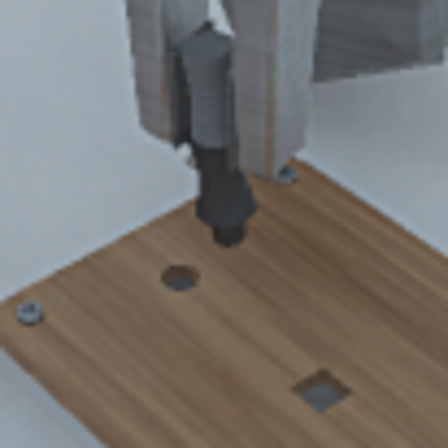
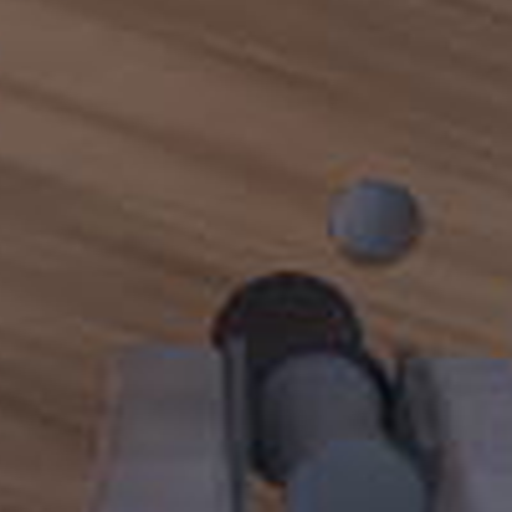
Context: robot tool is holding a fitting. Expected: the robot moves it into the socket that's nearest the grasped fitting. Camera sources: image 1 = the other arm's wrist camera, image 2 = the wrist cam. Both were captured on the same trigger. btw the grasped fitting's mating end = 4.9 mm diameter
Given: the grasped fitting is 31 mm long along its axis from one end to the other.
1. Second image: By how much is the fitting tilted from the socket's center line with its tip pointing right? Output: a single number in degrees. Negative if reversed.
-6
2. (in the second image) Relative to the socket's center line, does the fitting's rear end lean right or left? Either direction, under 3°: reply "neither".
right
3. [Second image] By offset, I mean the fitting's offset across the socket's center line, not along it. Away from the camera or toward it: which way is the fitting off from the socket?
away
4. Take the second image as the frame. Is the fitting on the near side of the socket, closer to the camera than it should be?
No
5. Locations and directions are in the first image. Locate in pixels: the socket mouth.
[179, 277]
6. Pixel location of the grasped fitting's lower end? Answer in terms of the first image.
[229, 236]
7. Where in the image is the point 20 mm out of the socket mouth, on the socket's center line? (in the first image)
[175, 167]
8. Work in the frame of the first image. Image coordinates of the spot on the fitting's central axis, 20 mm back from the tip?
[215, 118]
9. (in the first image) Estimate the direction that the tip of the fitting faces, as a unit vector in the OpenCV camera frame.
[0.11, 0.76, 0.64]
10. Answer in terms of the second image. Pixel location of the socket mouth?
[375, 224]
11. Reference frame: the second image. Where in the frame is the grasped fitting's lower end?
[275, 320]
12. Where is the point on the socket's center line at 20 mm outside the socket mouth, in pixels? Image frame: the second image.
[397, 324]
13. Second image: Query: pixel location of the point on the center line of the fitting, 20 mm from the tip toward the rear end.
[321, 431]
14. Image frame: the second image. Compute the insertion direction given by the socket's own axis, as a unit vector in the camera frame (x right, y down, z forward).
[0.01, -0.32, 0.95]
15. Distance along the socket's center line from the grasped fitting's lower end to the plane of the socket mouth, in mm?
7.7 mm
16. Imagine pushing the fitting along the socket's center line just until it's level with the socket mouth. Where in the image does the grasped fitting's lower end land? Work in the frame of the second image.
[272, 282]
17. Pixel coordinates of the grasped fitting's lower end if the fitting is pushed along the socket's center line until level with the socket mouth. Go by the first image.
[230, 277]
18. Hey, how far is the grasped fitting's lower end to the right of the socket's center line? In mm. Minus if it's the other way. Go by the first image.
7.3
